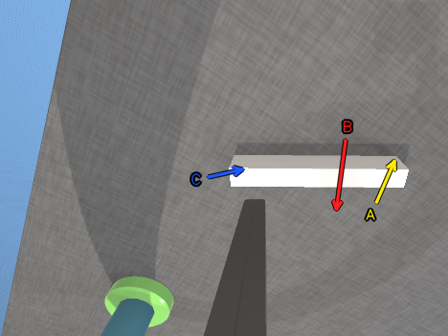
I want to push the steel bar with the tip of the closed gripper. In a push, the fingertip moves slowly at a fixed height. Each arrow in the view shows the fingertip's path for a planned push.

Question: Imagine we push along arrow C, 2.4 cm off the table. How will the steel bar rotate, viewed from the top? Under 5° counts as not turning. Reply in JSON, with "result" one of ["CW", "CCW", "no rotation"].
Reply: {"result": "no rotation"}
